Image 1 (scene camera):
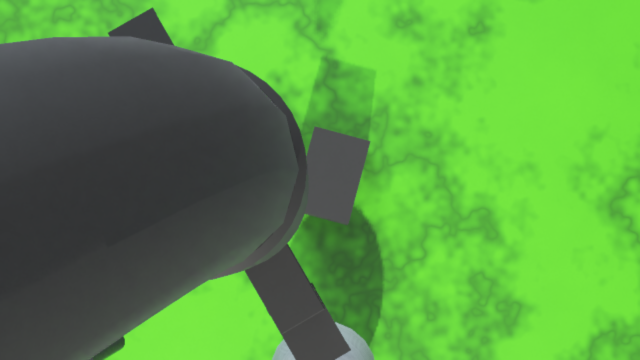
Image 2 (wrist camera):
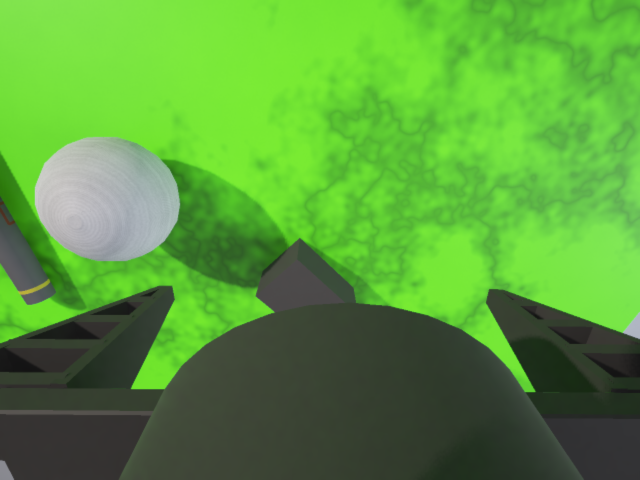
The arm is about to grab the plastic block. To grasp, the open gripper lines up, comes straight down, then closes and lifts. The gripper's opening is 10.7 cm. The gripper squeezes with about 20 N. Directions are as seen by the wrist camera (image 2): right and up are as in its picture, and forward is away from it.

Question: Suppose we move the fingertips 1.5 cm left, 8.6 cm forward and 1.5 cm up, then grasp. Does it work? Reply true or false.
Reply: false

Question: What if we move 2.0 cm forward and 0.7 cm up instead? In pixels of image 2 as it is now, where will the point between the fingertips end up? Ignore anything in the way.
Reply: [329, 269]

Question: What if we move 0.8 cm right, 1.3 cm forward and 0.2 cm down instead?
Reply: [351, 293]

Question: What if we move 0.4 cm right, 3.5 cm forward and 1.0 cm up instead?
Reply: [337, 258]

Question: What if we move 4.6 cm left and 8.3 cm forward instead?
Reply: [247, 272]

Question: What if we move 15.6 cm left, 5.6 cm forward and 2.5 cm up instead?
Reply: [15, 227]

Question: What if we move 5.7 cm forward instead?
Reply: [327, 276]

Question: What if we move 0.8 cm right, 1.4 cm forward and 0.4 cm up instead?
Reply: [352, 277]

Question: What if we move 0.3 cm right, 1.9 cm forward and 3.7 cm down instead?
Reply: [337, 380]
